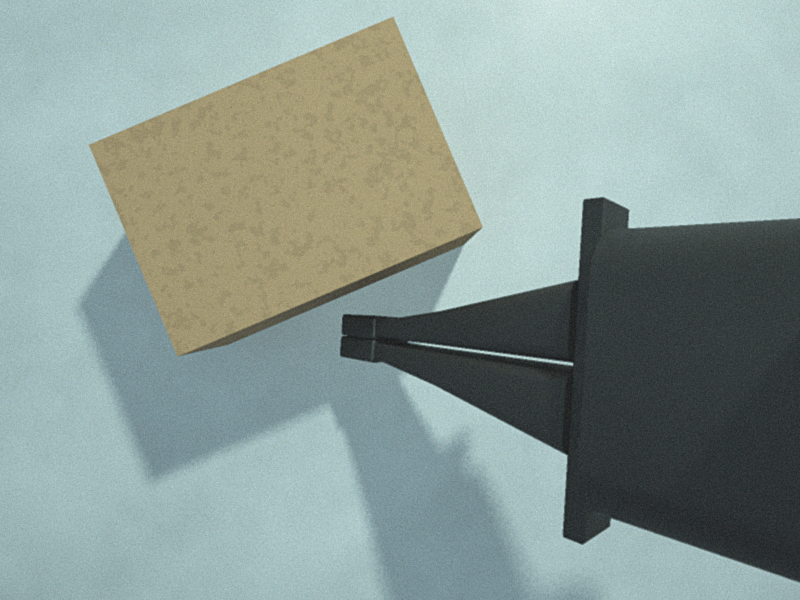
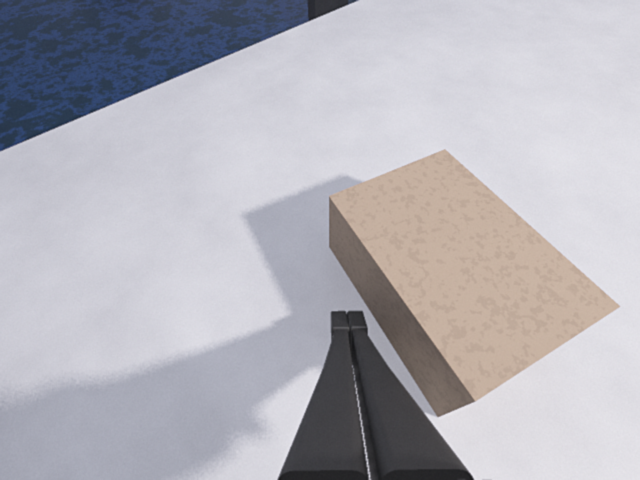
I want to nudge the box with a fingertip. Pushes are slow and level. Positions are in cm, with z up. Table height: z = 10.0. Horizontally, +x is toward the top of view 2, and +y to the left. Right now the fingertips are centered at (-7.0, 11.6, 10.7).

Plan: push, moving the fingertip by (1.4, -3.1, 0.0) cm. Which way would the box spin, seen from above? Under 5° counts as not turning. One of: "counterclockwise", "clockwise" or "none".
none

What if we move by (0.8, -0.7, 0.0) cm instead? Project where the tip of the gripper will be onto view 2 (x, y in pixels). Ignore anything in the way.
(360, 311)

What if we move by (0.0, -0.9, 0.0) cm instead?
(364, 327)

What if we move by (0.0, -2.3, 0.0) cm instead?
(392, 327)

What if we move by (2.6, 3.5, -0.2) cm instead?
(281, 282)

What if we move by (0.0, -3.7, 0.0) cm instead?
(421, 326)

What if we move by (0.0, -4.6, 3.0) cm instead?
(457, 302)
